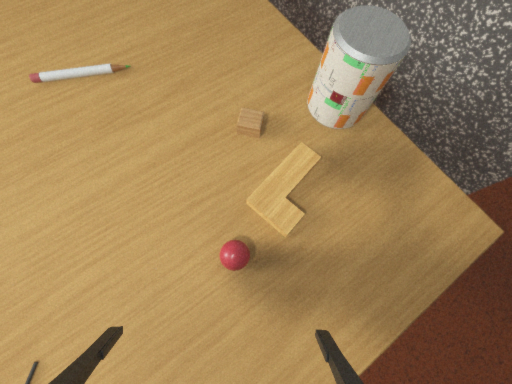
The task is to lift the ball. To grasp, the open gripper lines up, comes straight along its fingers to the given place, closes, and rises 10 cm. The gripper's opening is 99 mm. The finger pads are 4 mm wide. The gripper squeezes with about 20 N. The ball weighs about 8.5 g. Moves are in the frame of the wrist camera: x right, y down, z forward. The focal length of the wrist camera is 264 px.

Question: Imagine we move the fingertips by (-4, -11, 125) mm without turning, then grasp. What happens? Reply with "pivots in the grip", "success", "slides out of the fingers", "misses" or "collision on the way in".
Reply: success

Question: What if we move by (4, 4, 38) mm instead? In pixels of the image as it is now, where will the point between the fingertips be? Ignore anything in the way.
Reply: (233, 306)

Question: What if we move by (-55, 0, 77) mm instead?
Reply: (165, 281)
